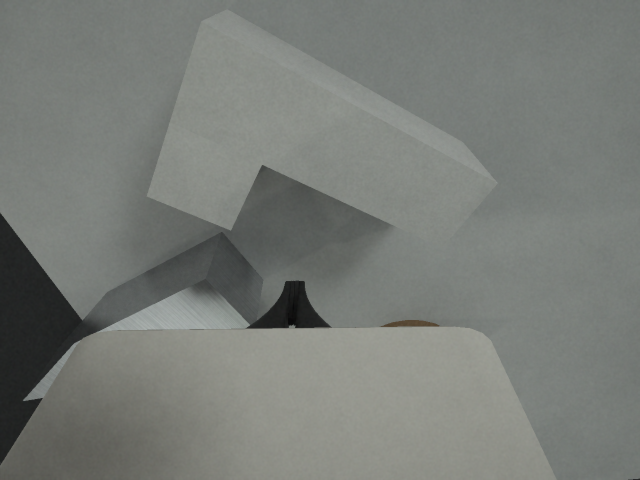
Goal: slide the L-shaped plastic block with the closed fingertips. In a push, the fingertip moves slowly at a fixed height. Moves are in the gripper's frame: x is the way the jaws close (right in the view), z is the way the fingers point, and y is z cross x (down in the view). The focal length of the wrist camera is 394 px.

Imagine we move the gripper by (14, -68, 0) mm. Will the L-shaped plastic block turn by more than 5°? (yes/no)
yes
